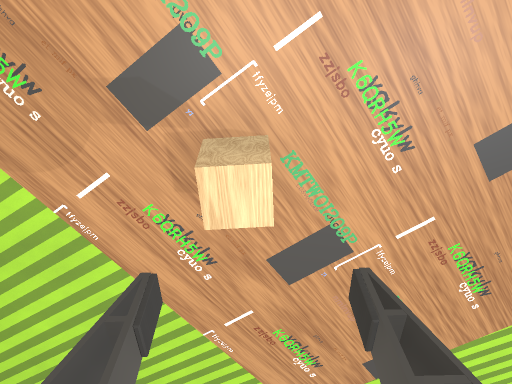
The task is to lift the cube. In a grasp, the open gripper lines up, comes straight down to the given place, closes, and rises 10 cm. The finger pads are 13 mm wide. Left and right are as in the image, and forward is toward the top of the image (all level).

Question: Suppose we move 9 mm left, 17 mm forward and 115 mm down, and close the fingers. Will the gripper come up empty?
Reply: Yes.

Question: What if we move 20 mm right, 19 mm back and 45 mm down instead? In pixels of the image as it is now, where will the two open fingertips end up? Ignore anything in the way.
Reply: (231, 244) and (364, 241)
